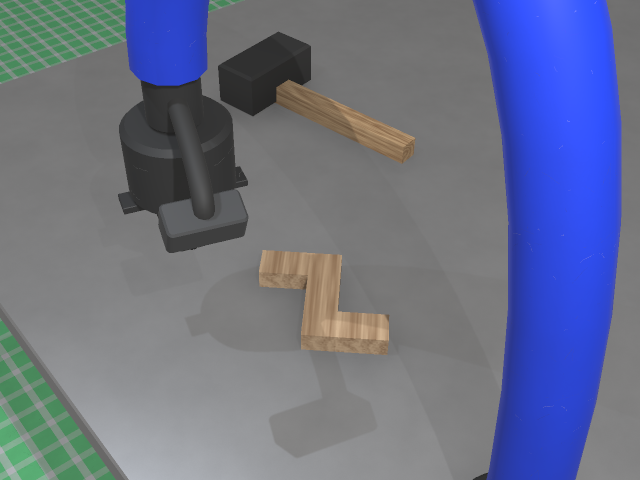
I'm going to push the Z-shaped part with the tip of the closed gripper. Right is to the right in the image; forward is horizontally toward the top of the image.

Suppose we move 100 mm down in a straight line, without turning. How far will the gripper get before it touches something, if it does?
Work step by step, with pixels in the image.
Path of the gripper's tip: (189, 240) to (199, 325)
Height above the table: 90 mm to -10 mm
After 91 mm, a finger hits the table at (200, 327).
Answer: About 91 mm
